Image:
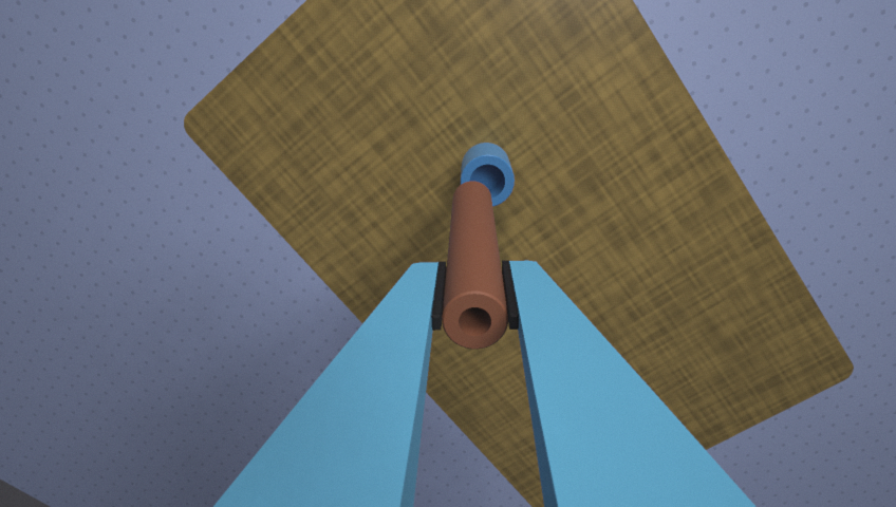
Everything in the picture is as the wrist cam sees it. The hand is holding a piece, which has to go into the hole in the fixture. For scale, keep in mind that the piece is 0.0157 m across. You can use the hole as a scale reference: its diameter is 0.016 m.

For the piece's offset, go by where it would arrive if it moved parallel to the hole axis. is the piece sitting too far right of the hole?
no
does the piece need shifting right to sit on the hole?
yes
